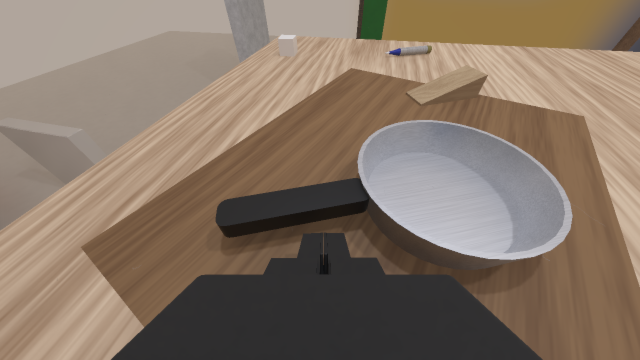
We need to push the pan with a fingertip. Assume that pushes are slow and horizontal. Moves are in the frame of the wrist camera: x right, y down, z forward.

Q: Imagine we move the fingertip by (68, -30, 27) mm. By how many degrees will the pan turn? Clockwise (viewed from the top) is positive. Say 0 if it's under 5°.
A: 0

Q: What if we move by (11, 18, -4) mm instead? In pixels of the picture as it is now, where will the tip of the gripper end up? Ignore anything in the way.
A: (341, 280)
